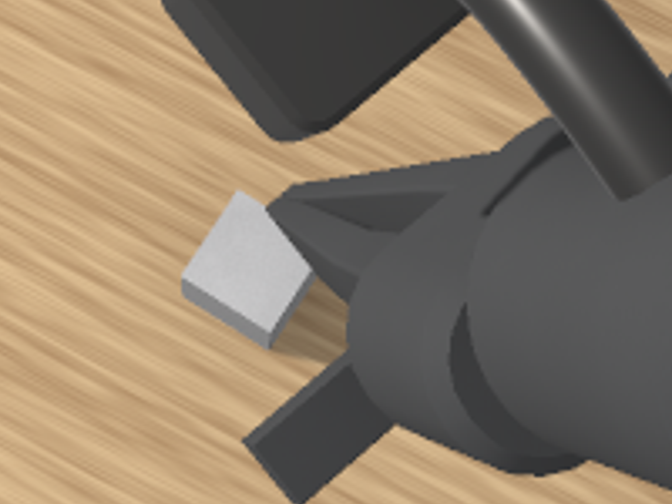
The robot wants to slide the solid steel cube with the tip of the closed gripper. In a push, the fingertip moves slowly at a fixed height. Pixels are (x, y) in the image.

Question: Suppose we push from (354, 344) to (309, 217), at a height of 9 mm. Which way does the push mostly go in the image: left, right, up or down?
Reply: up

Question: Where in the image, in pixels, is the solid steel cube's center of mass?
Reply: (253, 271)

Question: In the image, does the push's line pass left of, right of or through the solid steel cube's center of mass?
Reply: Right of it

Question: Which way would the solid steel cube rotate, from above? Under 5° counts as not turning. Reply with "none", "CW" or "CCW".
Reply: CCW
